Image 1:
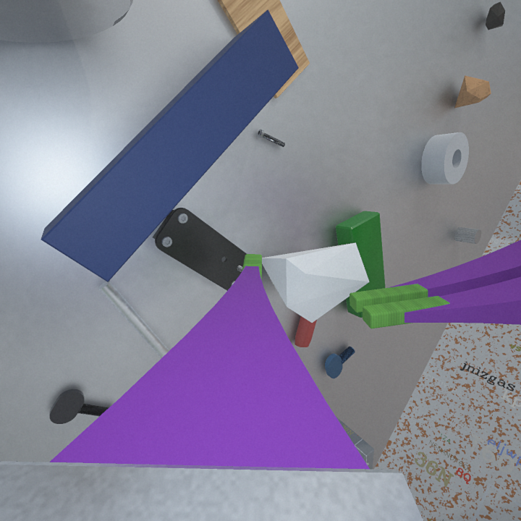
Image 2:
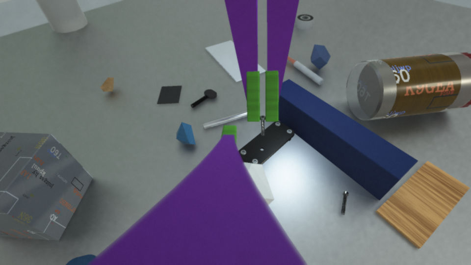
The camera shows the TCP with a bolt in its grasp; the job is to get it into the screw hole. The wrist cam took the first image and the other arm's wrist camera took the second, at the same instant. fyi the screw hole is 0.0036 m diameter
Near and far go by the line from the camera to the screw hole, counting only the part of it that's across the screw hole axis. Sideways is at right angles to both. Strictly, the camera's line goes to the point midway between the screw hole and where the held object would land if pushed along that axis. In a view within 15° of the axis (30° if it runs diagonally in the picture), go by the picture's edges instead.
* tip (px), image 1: [239, 267]
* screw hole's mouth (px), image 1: [224, 259]
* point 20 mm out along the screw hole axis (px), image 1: [241, 267]
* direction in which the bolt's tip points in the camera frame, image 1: [-0.47, -0.30, 0.83]
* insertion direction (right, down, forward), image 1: [-0.55, -0.22, 0.80]
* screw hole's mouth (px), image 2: [262, 149]
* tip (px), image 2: [263, 134]
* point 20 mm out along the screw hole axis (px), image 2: [263, 135]
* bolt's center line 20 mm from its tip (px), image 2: [262, 117]
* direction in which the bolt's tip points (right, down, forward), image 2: [0.10, 0.73, 0.68]
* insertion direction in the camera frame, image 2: [0.03, 0.66, 0.75]
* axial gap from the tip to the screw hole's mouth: 19.5 mm
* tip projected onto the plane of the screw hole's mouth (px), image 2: [261, 148]
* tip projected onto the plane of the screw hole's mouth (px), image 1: [223, 260]

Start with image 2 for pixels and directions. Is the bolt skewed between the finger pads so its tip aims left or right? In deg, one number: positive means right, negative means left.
0

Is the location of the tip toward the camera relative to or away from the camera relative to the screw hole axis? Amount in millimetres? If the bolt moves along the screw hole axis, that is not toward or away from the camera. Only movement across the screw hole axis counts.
away, 0.9 mm

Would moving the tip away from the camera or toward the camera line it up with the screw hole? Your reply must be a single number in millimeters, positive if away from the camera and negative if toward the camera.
-0.9

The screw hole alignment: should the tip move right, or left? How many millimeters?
right, 0.2 mm

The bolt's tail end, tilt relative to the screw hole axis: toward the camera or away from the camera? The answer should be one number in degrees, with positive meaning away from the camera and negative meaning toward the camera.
5

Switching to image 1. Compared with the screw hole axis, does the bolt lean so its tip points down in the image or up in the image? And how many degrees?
Unclear from this view: somewhere between 11° up and 30° down. I'd look again from closer, or from another side.
